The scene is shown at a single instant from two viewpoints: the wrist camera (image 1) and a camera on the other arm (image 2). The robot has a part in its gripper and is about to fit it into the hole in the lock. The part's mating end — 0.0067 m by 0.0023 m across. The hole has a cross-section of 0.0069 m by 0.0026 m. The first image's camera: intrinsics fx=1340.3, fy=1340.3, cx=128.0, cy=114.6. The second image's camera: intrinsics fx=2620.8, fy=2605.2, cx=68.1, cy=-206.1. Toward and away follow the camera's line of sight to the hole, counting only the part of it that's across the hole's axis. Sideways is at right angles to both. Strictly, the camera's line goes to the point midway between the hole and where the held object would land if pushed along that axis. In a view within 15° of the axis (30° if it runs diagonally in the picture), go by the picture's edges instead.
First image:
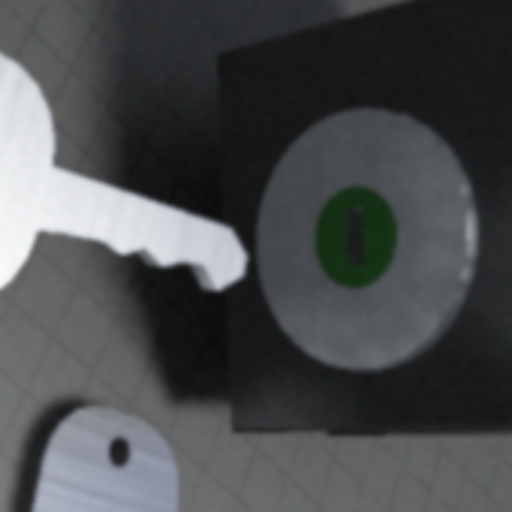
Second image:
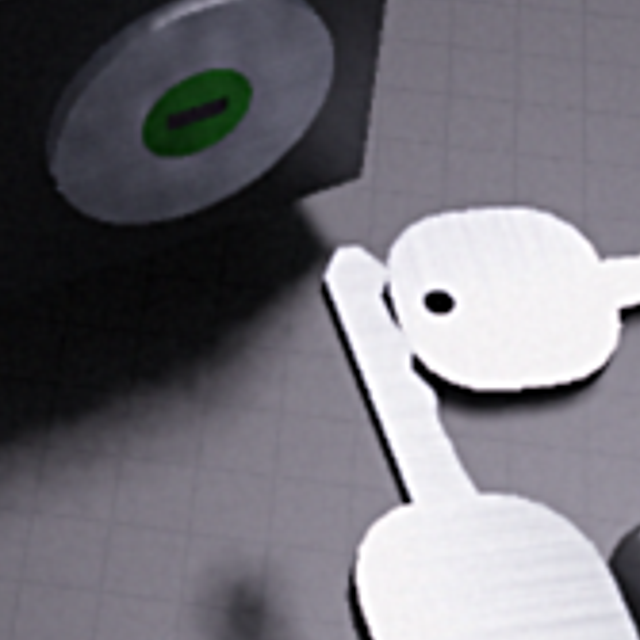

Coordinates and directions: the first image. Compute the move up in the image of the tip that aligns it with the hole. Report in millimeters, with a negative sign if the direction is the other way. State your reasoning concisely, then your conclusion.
Tip at (236, 265), hole at (355, 237)
Gap along the axis ≈ 22.4 mm
Pushed straight in, it lands at (359, 276)
Its miss has a component of 38.8 px down in the image
Scale that way ≈ 8.24 px/mm
Offset = 38.8 / 8.24 = 4.7 mm
So: 4.7
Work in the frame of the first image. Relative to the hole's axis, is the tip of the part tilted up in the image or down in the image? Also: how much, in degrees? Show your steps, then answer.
Tip at (236, 265)
30 mm back along its center line: (19, 194)
If it were straight, that would be at (25, 245)
The difference has a component of 49.8 px up in the image
At about 10.48 px/mm, that's 49.8 / 10.48 = 4.8 mm
Its back end leans asin(4.8 / 30) = 9° that way, so its tip points down in the image
So: 9° down
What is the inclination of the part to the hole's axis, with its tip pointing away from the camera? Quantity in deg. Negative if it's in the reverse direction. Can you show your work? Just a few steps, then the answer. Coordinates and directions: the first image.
If it were straight, the part would be seen about 42° from end-on
It's seen about 47° from end-on
Its back end leans 47 - 42 = 5° away from the camera, so its tip points towards the camera
So: -5
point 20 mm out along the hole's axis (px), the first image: (246, 223)
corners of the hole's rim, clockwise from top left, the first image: (344, 210), (361, 207), (365, 264), (348, 266)
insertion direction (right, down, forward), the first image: [0.72, 0.14, 0.68]
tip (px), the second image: (344, 256)
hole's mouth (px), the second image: (196, 113)
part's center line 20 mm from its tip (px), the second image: (415, 430)
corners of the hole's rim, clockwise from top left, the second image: (166, 115), (227, 95), (226, 111), (165, 132)
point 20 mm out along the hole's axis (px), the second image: (288, 256)
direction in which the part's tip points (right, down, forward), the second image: [-0.25, -0.68, 0.69]
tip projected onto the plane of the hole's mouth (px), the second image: (239, 97)
